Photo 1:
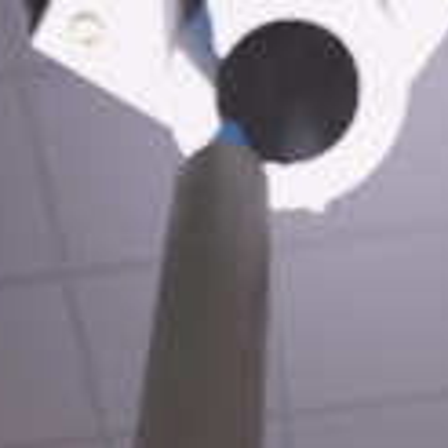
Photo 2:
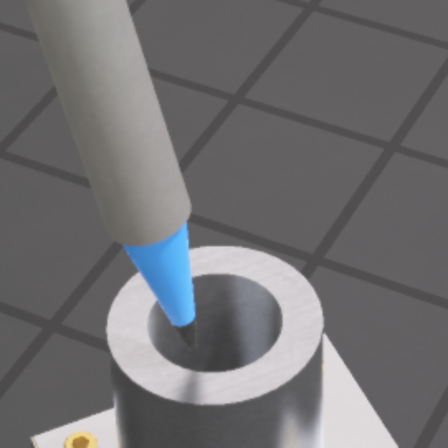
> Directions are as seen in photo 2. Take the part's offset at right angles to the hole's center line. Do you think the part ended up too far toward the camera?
Yes
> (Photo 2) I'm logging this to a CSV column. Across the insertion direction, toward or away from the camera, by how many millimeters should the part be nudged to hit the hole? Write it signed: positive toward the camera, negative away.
-6.1
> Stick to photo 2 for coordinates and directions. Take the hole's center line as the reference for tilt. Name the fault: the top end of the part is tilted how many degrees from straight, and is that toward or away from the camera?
1.7 degrees away from the camera
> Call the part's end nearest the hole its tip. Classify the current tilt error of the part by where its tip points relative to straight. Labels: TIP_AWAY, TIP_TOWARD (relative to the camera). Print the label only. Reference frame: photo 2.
TIP_TOWARD
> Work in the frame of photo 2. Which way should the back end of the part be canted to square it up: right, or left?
It should be canted right.
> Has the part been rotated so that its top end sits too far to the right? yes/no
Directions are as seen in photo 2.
no
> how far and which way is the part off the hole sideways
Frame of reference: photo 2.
2.7 mm left
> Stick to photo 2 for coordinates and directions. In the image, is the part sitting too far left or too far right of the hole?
Left
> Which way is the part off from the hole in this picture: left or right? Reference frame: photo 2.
left
